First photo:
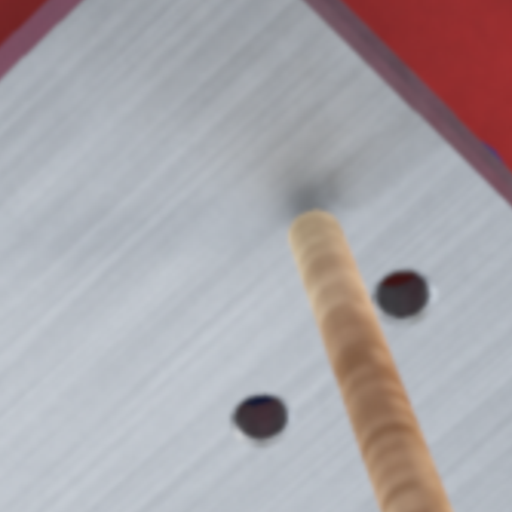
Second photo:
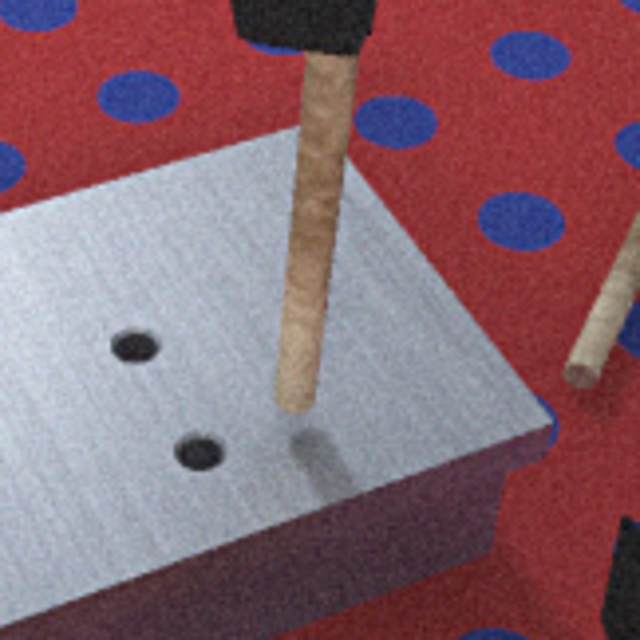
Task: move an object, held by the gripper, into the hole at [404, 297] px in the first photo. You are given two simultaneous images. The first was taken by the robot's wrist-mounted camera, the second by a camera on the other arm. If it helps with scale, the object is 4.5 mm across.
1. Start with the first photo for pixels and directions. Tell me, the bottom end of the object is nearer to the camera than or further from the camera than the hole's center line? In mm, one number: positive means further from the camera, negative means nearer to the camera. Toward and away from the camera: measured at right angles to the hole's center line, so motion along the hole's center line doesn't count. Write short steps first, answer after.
The first photo: tip at (315, 235), hole at (404, 297)
The second photo: tip at (294, 398), hole at (200, 450)
Let g be the gap along the axis, d the offset away from the first photo's camera, and s the offset to the right in the first photo
s ≈ -5.6 mm
In the first photo it looks -6.9 mm out along the axis: 0.52 g + 0.85 d + 0.03 s = -6.9
In the second photo it looks 5.5 mm out along the axis: 0.65 g + 0.06 d - 0.75 s = 5.5
Solving: g = 2.9 mm, d = -9.7 mm
Final answer: -9.7

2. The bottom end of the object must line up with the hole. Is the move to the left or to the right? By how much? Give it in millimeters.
right, 5.6 mm

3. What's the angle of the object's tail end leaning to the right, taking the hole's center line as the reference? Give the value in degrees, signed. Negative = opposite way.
2

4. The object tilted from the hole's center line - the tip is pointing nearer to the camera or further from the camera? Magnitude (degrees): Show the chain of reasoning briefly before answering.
Tip at (315, 235)
30 mm back along its center line: (382, 419)
If it were straight, that would be at (370, 438)
The difference has a component of 15.1 px nearer to the camera
At about 11.73 px/mm, that's 15.1 / 11.73 = 1.3 mm
Its tail end leans asin(1.3 / 30) = 2° that way, so its tip points further from the camera
Final answer: further, 2 degrees

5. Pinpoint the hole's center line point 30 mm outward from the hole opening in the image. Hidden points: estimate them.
(469, 497)

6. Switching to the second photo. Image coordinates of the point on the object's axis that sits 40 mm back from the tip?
(327, 103)

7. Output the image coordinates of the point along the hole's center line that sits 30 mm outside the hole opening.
(196, 238)

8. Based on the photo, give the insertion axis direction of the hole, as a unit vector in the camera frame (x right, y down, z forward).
[-0.03, 0.61, 0.80]

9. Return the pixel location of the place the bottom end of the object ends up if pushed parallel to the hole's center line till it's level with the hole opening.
(293, 415)

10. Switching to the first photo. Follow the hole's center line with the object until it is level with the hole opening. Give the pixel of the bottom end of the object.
(311, 219)
